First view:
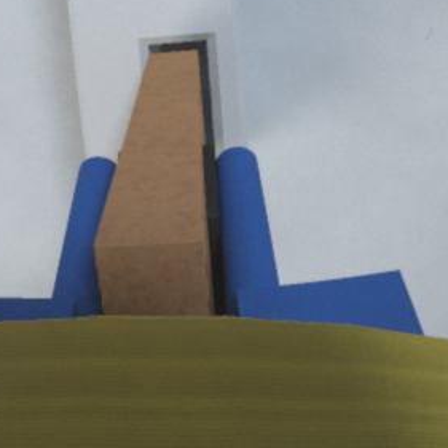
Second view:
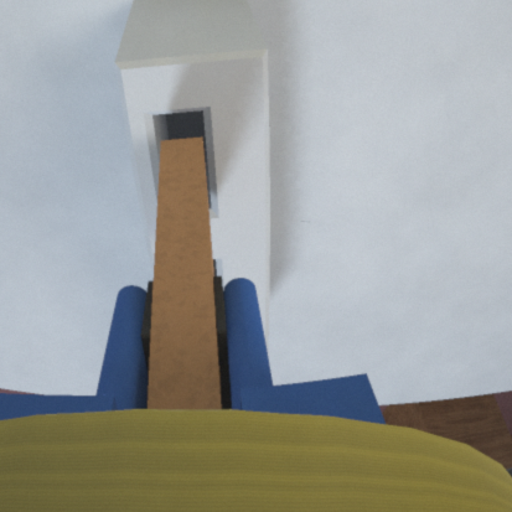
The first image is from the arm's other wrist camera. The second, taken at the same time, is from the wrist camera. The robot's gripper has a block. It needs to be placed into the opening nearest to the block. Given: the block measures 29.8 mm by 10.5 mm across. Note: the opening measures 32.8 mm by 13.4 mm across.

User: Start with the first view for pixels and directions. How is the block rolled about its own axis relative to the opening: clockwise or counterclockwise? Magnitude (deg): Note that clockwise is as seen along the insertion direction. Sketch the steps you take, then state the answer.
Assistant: Across its tip, its midline runs from (155, 119) to (203, 116)
Matched to the opening, that would run from (155, 119) to (203, 116)
So it's rolled about 0°
Final answer: 0 degrees
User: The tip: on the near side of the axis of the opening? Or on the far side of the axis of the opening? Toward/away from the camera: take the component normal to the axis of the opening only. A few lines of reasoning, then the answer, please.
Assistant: The first view: tip at (179, 118), opening at (183, 113)
The second view: tip at (187, 186), opening at (183, 168)
Let g be the gap along the axis, d the offset away from the first view's camera, and s the offset to the right in the first view
s ≈ -0.9 mm
In the first view it looks 1.0 mm out along the axis: 0.3 g + 0.95 d + 0.01 s = 1.0
In the second view it looks 4.8 mm out along the axis: 0.56 g - 0.83 d - 0.03 s = 4.8
Solving: g = 6.9 mm, d = -1.1 mm
Final answer: Near side
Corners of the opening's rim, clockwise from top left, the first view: (147, 46), (207, 41), (217, 176), (160, 181)
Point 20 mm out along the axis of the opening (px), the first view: (182, 143)
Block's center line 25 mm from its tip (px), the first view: (176, 159)
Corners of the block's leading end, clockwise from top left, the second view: (160, 140), (202, 136), (210, 228), (173, 231)
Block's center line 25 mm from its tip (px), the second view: (188, 251)
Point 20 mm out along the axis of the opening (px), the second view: (184, 214)
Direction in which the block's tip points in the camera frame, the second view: [-0.01, -0.52, 0.86]
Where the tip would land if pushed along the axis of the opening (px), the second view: (186, 172)
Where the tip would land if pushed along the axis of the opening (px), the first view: (179, 108)
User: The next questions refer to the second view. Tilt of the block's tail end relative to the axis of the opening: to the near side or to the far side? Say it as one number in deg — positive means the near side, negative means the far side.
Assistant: 0
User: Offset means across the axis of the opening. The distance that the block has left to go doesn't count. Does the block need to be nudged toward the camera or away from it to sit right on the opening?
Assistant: Toward it
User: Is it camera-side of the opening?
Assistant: No.
